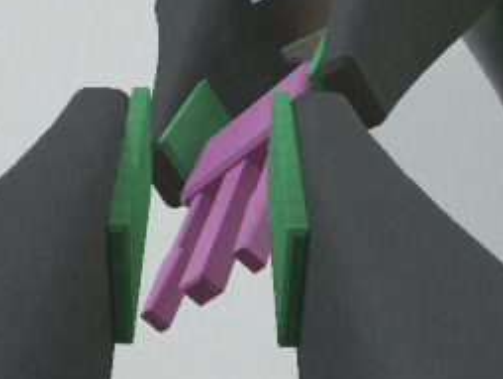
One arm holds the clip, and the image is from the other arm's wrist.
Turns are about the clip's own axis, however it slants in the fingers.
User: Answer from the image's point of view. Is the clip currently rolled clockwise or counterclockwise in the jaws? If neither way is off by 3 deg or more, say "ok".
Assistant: counterclockwise
